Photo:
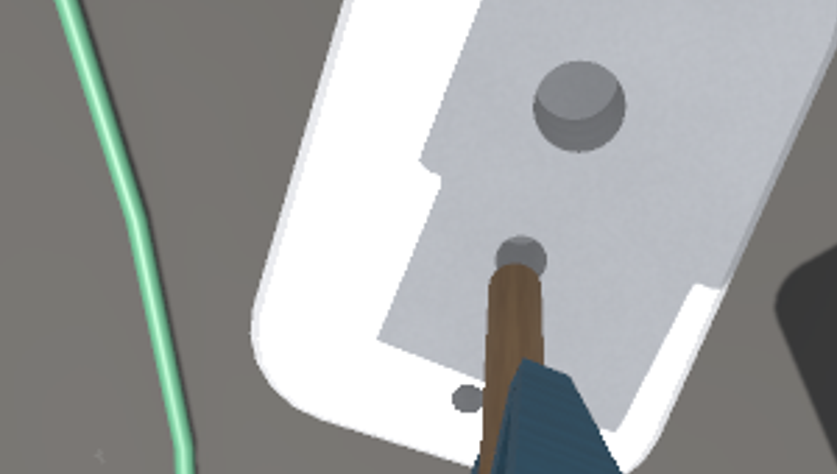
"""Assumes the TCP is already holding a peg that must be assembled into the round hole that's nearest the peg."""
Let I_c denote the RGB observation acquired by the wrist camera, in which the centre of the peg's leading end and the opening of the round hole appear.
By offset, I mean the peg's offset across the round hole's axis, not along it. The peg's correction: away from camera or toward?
Away from the camera.
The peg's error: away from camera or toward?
Toward the camera.
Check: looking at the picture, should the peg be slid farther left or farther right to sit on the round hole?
Farther right
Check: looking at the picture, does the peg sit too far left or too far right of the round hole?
Too far left
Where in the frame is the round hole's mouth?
x=521, y=260
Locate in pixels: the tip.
x=515, y=288
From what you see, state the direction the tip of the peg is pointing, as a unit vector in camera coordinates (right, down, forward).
[0.00, -0.47, 0.88]
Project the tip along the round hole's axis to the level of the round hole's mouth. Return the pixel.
x=515, y=248
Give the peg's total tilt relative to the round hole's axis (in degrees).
0 degrees
